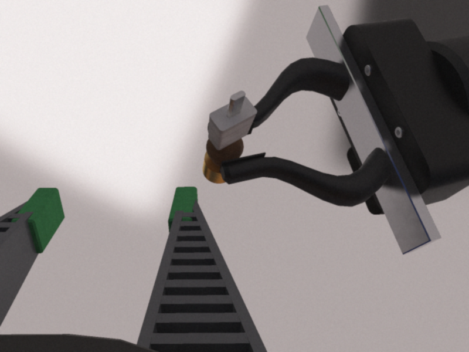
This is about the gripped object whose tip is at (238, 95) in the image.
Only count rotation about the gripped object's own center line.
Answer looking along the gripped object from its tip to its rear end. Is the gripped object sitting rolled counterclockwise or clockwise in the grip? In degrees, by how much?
counterclockwise, 18°

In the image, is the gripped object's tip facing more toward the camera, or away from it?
toward
